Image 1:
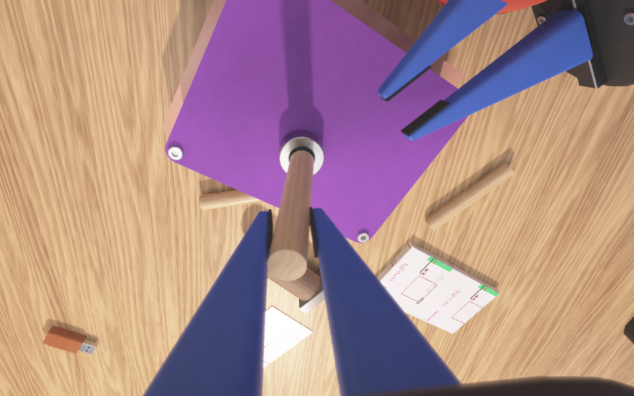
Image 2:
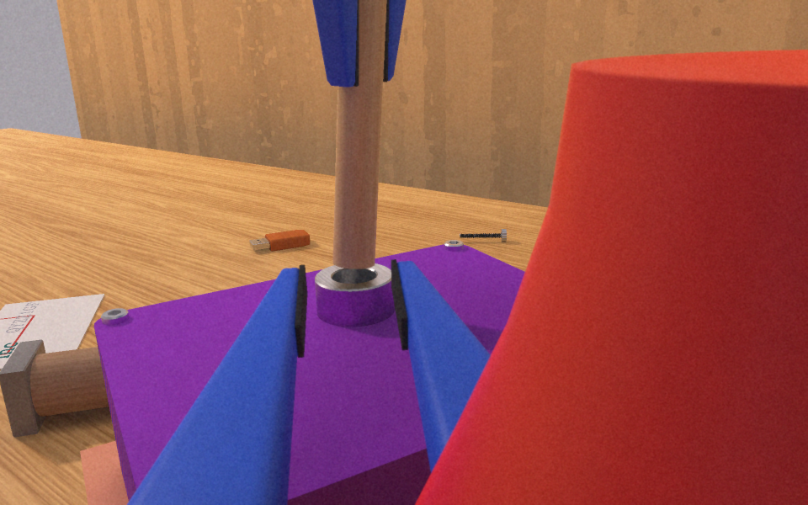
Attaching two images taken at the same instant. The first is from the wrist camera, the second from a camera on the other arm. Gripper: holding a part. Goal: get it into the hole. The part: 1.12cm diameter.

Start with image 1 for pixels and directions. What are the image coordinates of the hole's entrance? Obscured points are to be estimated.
[301, 158]

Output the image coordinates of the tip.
[301, 161]

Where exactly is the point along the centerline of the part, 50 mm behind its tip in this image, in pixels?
[293, 220]

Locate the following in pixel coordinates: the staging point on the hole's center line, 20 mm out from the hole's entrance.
[304, 178]

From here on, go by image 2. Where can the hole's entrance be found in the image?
[354, 274]

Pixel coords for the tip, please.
[353, 263]

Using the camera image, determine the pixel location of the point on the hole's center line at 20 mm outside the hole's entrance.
[350, 202]

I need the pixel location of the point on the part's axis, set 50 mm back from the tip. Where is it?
[360, 68]

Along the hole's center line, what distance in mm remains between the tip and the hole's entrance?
3.2 mm

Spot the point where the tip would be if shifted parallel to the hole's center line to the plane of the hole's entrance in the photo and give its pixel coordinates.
[354, 274]

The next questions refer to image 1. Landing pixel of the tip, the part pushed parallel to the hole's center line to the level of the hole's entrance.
[301, 158]

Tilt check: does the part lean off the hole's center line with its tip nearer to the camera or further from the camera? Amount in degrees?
further, 2.1 deg

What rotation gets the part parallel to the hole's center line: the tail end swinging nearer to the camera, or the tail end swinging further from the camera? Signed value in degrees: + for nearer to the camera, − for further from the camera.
-2.1

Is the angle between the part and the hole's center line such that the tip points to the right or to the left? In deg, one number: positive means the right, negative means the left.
6.2

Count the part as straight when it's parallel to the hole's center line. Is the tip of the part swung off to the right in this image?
Yes.
